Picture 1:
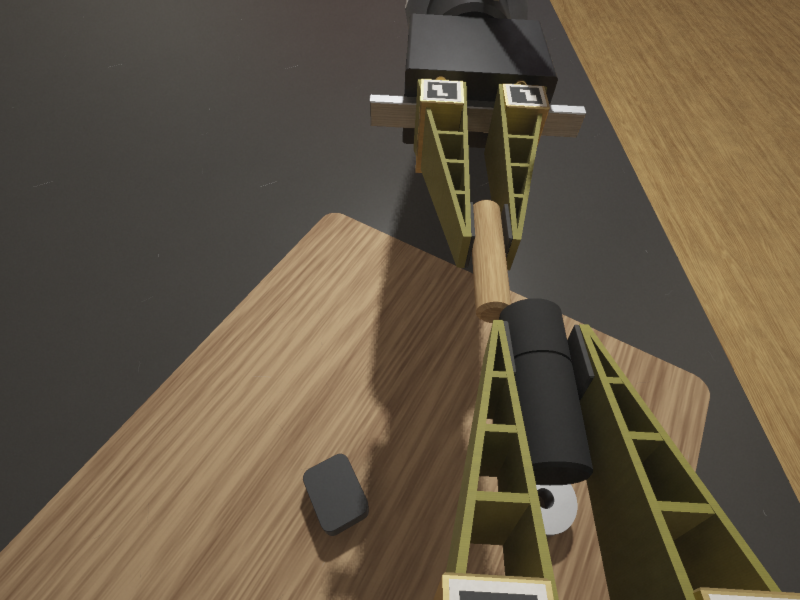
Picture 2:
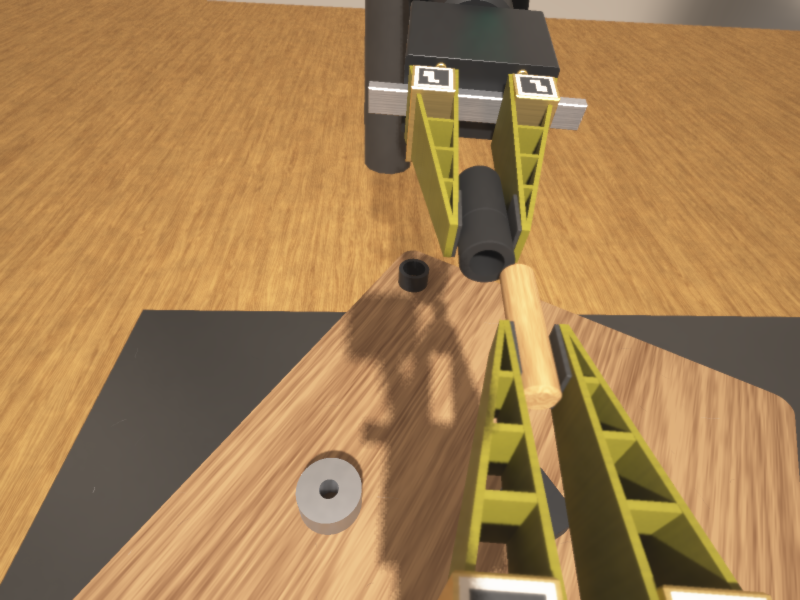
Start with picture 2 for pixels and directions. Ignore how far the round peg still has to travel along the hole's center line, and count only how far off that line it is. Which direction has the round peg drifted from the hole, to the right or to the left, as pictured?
It has drifted to the right.
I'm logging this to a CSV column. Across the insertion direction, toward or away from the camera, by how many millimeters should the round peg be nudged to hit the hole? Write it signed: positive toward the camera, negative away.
5.7
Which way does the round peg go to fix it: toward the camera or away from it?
Toward the camera, 5.7 mm.
